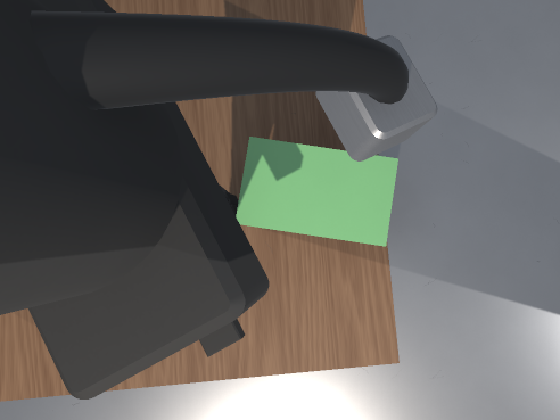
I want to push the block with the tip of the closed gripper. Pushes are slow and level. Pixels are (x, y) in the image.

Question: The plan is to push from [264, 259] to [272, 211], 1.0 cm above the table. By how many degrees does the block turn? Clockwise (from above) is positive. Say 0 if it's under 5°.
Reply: 24
